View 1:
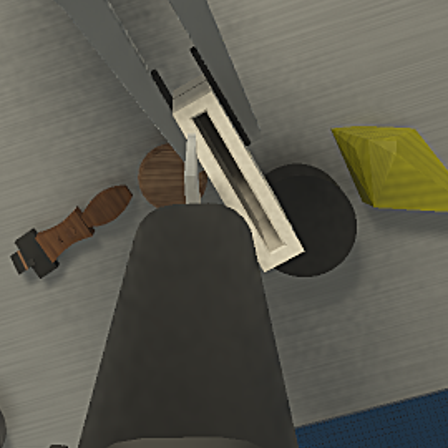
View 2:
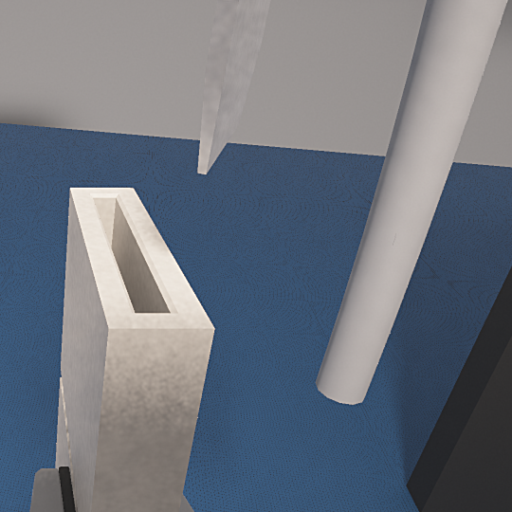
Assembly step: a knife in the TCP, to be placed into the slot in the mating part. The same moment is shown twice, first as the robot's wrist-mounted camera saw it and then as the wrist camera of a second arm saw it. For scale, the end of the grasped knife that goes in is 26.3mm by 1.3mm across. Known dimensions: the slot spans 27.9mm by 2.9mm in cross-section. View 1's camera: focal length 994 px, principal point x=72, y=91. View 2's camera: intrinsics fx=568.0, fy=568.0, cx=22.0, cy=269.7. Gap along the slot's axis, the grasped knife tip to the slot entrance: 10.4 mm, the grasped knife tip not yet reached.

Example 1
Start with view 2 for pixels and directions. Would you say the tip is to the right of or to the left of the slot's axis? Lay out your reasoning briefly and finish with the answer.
Tip at x=221, y=145, slot at x=124, y=240
Gap along the axis ≈ 10.4 mm
Pushed straight in, it lands at x=203, y=249
Its miss has a component of 79.8 px to the right
Scale that way ≈ 10.24 px/mm
Offset = 79.8 / 10.24 = 7.8 mm
Answer: right
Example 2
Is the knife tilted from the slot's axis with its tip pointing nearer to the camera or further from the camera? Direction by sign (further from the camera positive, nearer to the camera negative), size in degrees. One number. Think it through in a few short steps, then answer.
Tip at x=221, y=145
10 mm back along its center line: x=245, y=25
If it were straight, that would be at x=241, y=25
The difference has a component of 0.1 px further from the camera
At about 1.12 px/mm, that's 0.1 / 1.12 = 0.1 mm
Its back end leans asin(0.1 / 10) = 1° that way, so its tip points nearer to the camera
Answer: -1
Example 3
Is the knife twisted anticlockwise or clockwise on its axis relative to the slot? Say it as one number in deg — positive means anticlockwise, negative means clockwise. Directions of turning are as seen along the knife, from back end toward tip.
-26
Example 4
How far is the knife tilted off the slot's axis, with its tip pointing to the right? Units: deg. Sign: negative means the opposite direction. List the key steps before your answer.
Tip at x=221, y=145
10 mm back along its center line: x=245, y=25
If it were straight, that would be at x=241, y=25
The difference has a component of 3.3 px to the right
At about 12.77 px/mm, that's 3.3 / 12.77 = 0.3 mm
Its back end leans asin(0.3 / 10) = 2° that way, so its tip points to the left
Answer: -2
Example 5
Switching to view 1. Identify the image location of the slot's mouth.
x=238, y=182
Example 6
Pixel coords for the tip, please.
x=196, y=203
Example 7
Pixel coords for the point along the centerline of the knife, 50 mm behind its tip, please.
x=195, y=290
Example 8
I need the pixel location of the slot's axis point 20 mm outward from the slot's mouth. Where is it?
x=246, y=204
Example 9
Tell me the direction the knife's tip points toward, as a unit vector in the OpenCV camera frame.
[0.13, -0.10, 0.99]
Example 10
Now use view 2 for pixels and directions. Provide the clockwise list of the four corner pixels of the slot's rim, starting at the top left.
x=92, y=194, x=116, y=194, x=172, y=310, x=136, y=310
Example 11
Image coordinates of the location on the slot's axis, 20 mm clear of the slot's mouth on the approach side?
x=145, y=27
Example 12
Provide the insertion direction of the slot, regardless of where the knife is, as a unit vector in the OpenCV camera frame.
[-0.01, 0.89, 0.45]
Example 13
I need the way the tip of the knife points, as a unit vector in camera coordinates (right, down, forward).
[-0.04, 0.89, 0.45]
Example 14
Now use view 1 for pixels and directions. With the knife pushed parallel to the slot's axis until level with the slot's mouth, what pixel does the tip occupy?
x=195, y=192
